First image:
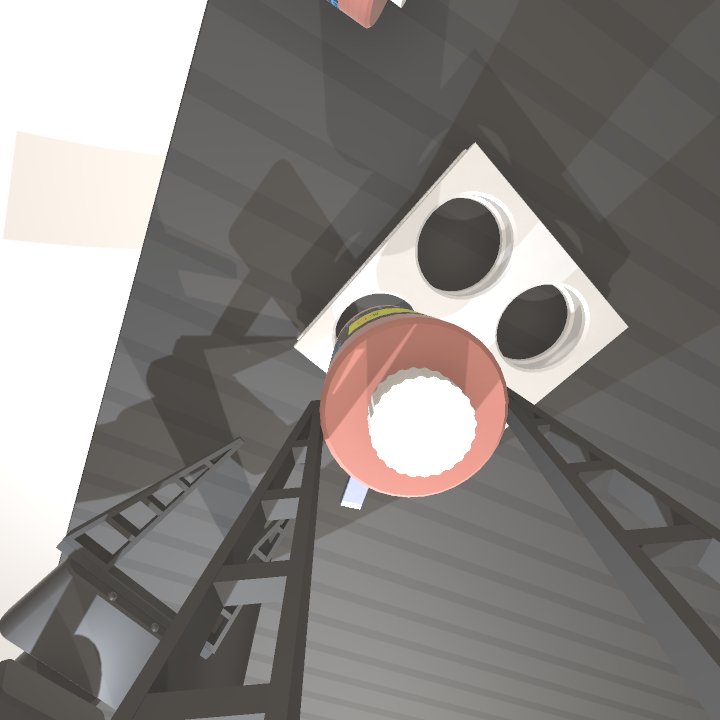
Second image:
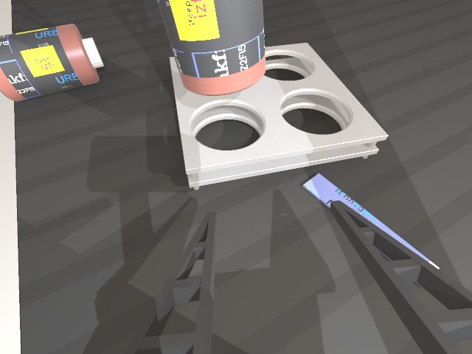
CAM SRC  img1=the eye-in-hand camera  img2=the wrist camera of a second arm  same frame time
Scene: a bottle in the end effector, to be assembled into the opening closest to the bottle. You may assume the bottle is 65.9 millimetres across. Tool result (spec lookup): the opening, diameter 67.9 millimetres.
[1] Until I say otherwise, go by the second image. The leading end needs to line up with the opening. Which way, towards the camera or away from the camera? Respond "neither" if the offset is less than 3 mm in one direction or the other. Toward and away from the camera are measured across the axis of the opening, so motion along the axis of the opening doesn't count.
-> neither
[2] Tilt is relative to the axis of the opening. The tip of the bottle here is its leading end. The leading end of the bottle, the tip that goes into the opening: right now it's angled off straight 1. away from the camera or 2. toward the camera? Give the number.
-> 2
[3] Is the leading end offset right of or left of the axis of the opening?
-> Left
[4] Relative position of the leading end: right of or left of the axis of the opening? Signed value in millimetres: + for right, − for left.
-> -1.7
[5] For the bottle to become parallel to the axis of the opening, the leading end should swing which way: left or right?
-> Left
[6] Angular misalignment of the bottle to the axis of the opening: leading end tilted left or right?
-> Right
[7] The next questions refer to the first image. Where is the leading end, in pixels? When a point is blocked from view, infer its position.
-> [385, 357]
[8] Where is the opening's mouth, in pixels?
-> [379, 338]
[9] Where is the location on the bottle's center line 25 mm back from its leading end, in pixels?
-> [390, 366]
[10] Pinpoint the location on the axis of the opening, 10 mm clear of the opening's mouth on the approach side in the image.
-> [380, 342]
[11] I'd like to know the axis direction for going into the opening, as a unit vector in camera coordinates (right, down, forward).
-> [-0.03, -0.35, 0.94]
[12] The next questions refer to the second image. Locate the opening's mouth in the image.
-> [227, 122]
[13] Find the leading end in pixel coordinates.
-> [223, 75]
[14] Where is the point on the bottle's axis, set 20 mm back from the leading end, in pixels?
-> [219, 48]
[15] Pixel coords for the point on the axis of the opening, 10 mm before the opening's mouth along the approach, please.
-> [227, 113]
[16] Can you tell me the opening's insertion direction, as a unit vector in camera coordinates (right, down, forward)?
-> [-0.01, 0.61, 0.79]
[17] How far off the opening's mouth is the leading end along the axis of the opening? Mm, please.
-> 46.5 mm
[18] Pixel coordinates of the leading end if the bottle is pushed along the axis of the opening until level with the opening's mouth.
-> [225, 121]
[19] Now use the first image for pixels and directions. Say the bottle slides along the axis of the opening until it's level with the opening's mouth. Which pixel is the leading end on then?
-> [379, 335]
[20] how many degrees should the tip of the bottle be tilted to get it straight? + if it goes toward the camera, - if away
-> +9°
